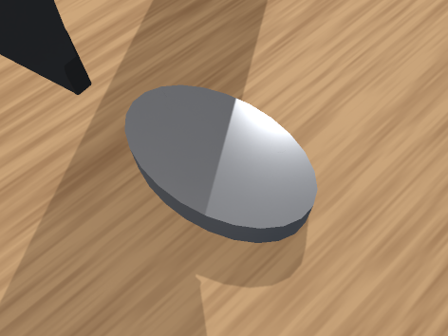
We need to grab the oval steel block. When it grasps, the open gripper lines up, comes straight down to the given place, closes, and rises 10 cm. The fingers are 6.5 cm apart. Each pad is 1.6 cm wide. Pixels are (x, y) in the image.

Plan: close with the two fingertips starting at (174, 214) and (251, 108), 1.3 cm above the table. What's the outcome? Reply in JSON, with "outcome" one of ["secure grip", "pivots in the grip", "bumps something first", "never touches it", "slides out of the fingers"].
{"outcome": "secure grip"}
